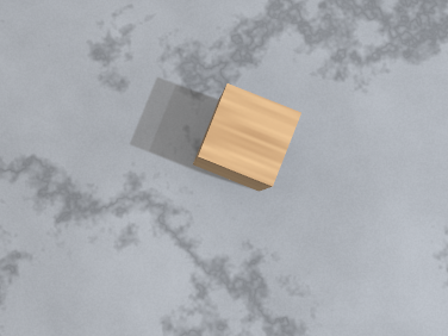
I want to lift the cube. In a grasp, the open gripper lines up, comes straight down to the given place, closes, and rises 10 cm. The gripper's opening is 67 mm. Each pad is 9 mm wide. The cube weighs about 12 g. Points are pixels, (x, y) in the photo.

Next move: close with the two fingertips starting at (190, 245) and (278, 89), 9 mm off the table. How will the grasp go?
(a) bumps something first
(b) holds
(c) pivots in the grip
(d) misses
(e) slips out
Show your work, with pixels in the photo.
Way in: clear.
The fingers overlap it by 19 mm from their tips.
Width at the pads: 27 mm
Once gripped, the pads press on it head-on.
Weight: about 12 g
Center of mass: (244, 140), 2 mm horizontally from the middle of where it's gripped
The pads can hold that.
Answer: b
